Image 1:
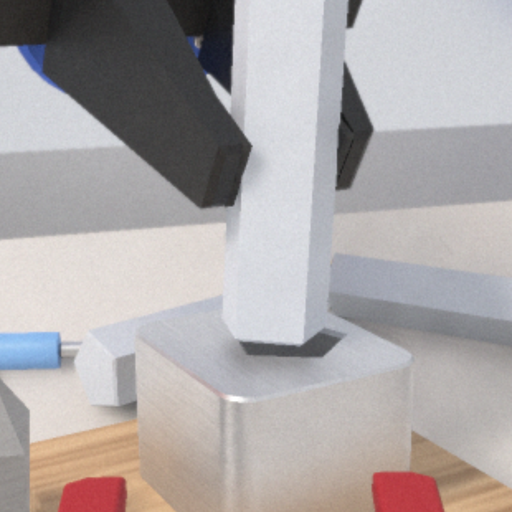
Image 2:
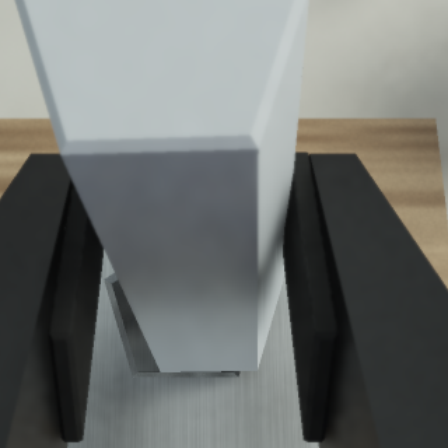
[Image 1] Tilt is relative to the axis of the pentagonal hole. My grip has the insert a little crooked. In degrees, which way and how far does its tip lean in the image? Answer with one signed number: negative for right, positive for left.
2.8°
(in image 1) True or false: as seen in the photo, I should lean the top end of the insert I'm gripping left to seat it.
True
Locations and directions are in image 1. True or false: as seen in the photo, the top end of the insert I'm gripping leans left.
False
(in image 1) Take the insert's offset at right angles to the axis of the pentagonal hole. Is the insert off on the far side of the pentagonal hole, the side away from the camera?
No
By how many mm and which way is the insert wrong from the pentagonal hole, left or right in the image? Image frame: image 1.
3.4 mm left
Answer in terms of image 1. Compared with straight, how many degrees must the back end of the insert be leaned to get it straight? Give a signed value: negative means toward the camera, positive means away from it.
-1.9°
